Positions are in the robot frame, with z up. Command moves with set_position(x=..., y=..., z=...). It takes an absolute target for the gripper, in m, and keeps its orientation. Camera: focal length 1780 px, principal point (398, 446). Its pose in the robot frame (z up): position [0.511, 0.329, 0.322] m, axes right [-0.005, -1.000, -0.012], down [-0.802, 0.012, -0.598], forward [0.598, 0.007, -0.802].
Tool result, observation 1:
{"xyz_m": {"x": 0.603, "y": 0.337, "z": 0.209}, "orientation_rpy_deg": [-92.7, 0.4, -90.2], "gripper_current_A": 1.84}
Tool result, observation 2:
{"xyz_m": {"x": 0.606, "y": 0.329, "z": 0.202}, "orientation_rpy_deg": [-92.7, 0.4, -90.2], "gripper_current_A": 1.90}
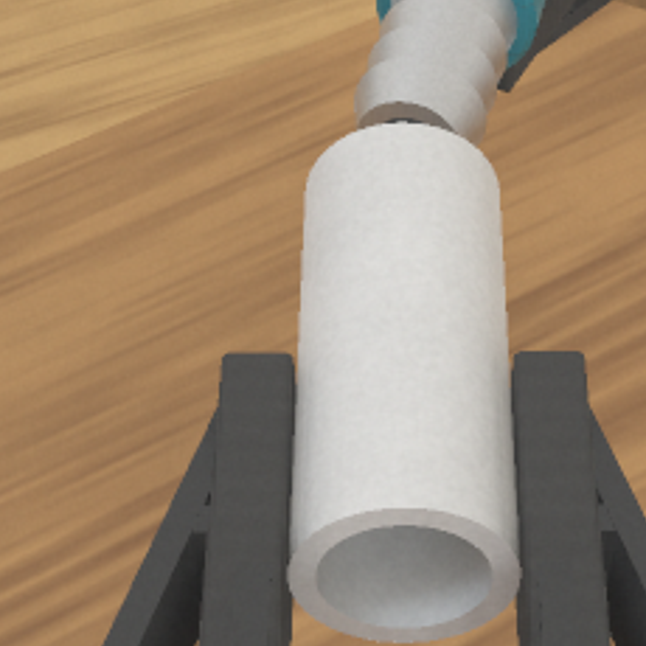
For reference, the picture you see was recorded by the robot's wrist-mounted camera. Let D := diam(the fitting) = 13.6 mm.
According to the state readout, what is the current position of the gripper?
{"x": 0.606, "y": 0.329, "z": 0.202}
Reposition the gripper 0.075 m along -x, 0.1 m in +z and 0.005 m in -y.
set_position(x=0.531, y=0.324, z=0.302)
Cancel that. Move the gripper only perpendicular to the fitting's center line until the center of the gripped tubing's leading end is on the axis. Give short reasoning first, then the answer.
Now at {"x": 0.606, "y": 0.329, "z": 0.202}
Move by {"x": 0.000, "y": 0.001, "z": -0.001}
x: 0.606 + 0.000 = 0.606
y: 0.329 + 0.001 = 0.330
z: 0.202 - 0.001 = 0.201
So: set_position(x=0.606, y=0.330, z=0.201)
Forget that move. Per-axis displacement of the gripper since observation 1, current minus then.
{"x": 0.003, "y": -0.008, "z": -0.007}
